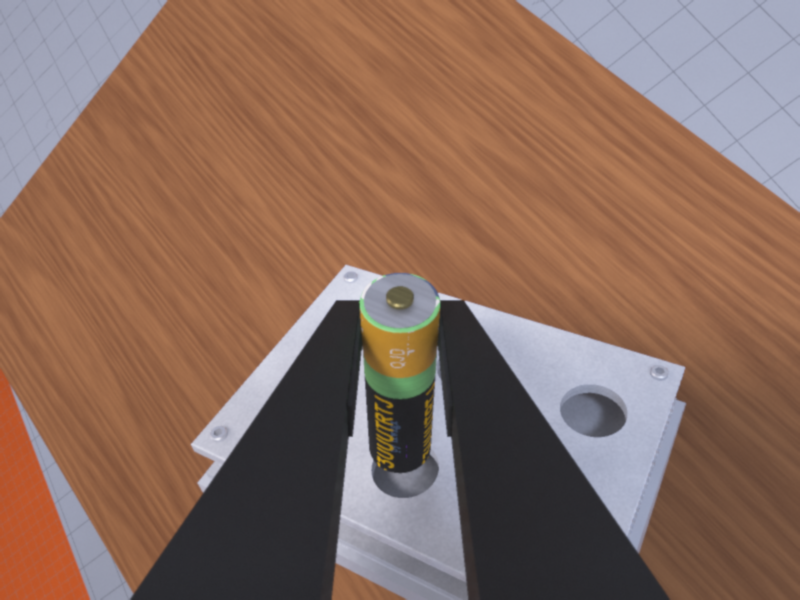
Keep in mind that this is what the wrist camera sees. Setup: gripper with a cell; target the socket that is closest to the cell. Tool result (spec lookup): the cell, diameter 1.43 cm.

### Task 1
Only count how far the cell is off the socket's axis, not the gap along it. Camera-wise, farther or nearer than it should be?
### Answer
Nearer

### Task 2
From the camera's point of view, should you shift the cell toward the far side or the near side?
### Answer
The far side

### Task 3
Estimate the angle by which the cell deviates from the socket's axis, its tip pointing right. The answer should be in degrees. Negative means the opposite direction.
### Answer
-5

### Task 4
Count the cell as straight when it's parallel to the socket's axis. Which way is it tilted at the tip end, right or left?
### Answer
left

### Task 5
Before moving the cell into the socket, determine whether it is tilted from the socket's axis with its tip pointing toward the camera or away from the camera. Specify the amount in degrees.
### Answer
5° away

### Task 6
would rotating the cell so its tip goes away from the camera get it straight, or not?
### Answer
no
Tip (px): (400, 446)
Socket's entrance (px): (405, 467)
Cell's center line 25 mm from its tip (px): (400, 382)
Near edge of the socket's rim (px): (410, 497)
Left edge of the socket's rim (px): (371, 473)
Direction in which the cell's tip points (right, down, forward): [0.00, 0.67, 0.74]
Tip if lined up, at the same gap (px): (398, 433)
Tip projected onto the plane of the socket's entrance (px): (406, 480)
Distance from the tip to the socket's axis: 3.5 mm
